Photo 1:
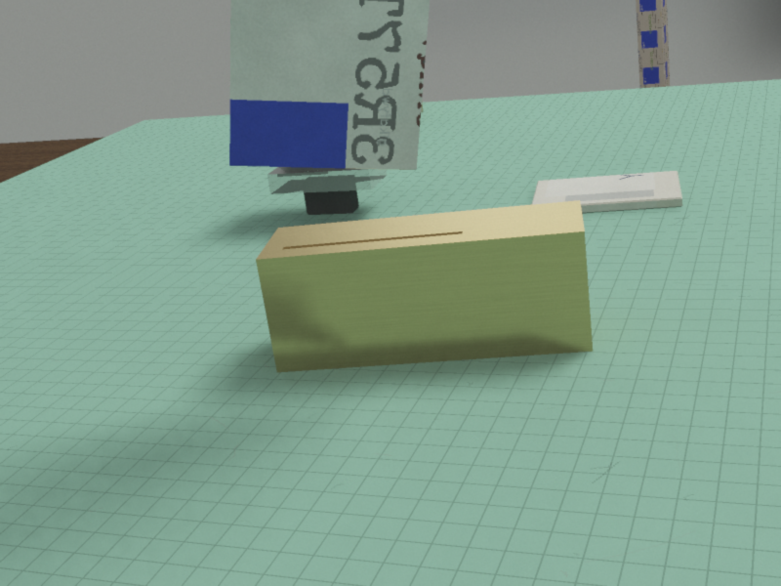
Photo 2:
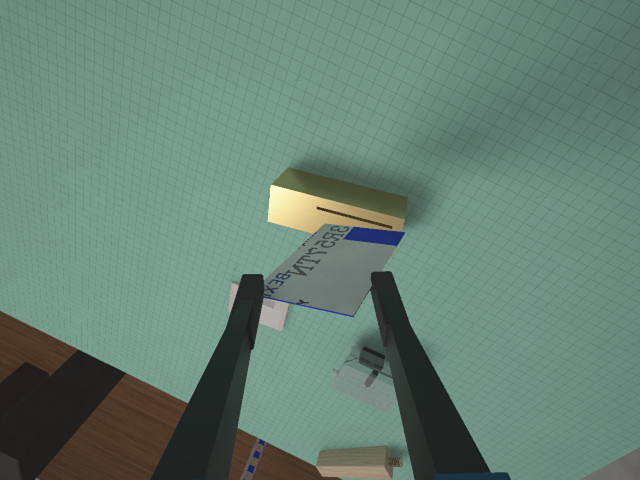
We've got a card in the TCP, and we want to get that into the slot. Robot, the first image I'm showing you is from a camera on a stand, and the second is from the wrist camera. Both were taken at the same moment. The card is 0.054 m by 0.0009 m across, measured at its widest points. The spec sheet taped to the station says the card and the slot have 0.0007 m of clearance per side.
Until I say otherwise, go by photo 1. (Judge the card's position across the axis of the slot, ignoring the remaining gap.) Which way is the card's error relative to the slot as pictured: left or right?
Left
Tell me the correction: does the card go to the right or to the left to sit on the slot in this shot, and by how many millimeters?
To the right, 10.6 millimeters
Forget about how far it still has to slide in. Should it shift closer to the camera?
No
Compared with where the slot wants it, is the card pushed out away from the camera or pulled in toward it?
Pulled in
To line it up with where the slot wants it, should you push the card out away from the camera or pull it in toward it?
Push out
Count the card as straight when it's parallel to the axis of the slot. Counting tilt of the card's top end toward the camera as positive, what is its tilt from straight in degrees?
2°
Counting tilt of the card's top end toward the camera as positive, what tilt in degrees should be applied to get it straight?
-2°
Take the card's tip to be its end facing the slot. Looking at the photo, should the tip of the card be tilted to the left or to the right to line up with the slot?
To the right.
